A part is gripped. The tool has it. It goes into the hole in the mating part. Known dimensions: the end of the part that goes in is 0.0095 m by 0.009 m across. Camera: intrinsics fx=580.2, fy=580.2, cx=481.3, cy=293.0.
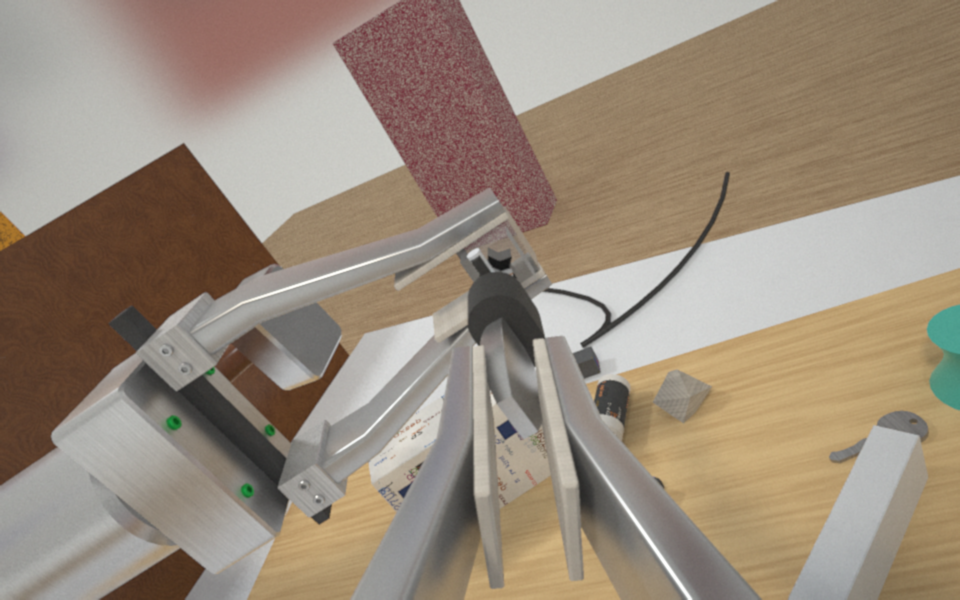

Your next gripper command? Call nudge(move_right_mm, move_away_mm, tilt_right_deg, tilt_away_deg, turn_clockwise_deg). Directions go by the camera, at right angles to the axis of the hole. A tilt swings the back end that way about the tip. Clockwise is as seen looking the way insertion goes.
nudge(-0.4, 0.1, 0, 0, 0)

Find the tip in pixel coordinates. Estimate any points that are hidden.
(500, 278)

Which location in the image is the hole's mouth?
(498, 271)

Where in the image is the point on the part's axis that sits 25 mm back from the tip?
(505, 316)

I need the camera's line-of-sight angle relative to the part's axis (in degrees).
24°

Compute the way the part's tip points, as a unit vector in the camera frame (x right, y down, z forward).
[-0.02, -0.43, 0.90]

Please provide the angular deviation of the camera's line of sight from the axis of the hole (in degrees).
23°

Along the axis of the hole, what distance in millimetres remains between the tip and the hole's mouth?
5 mm

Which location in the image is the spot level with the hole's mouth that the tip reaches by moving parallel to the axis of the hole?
(499, 271)
